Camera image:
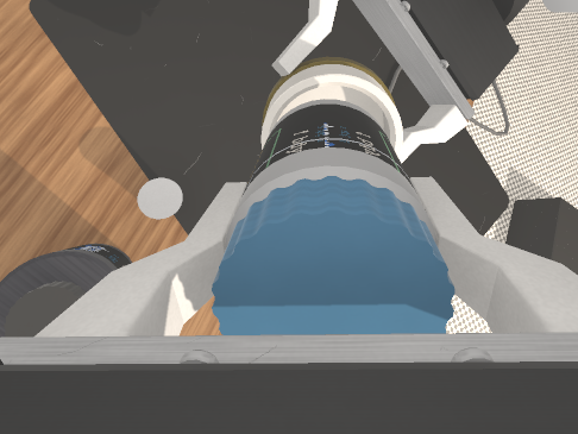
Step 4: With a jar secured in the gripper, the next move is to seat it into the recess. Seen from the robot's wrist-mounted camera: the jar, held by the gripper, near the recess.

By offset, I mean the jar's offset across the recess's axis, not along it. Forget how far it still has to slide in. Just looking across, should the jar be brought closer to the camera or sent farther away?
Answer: farther away
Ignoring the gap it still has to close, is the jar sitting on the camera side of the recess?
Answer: Yes
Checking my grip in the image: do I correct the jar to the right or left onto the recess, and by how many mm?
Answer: Right, 2.8 mm
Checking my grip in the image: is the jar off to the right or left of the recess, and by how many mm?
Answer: Left, 2.8 mm
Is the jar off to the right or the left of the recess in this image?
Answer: The left
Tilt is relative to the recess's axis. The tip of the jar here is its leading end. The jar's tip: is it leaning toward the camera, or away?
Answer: away
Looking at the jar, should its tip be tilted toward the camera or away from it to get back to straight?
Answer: toward
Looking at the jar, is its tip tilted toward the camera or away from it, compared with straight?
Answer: away
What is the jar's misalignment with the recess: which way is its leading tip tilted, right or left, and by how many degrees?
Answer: Right, 2 degrees
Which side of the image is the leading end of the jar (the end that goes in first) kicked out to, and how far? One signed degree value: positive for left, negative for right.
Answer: -2°
